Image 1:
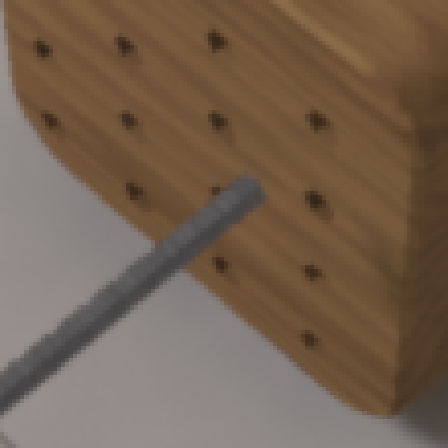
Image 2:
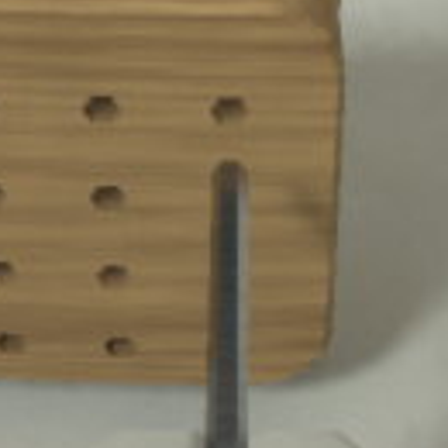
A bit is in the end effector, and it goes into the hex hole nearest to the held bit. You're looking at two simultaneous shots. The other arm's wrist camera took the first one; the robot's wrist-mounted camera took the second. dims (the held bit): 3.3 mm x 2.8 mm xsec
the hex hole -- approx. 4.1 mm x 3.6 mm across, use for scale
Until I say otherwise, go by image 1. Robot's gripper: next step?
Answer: It's lined up and straight, so slide it straight in.
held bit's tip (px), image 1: (254, 187)
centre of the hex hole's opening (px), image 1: (322, 129)
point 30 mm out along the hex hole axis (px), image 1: (70, 334)
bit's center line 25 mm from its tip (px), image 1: (40, 362)
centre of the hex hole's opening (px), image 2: (229, 112)
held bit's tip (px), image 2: (230, 170)
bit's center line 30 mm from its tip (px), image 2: (226, 419)
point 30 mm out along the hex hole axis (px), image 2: (226, 338)
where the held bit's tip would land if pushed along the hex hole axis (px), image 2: (230, 113)
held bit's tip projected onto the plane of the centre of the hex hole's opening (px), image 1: (323, 130)
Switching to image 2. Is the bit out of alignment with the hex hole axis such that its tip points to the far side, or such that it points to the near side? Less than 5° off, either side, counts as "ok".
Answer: ok
